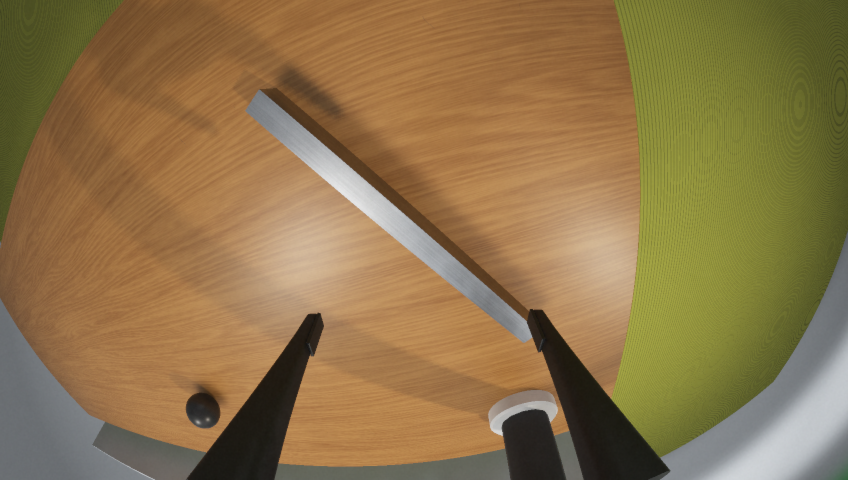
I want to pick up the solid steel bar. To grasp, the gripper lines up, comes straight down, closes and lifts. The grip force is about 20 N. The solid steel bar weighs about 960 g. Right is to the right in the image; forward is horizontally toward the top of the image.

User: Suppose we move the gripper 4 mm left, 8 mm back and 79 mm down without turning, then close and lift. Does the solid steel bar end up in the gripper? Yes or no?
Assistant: No

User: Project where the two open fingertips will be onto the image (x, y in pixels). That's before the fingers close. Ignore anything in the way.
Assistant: (350, 246) and (485, 244)

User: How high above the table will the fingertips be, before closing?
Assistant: 31 mm

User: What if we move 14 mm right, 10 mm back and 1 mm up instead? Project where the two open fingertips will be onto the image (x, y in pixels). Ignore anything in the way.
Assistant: (355, 337) and (551, 330)

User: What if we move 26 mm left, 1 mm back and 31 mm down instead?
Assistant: (291, 278) and (460, 277)

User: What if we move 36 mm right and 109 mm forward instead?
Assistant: (397, 27) and (652, 60)

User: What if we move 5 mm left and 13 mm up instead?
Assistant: (303, 339) and (524, 337)

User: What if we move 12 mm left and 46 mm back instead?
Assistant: (320, 380) and (488, 380)

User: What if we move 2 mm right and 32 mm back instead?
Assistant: (339, 366) and (518, 362)

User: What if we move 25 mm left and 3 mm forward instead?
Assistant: (269, 310) and (471, 312)

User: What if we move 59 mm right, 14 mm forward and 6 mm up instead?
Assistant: (464, 304) and (650, 289)
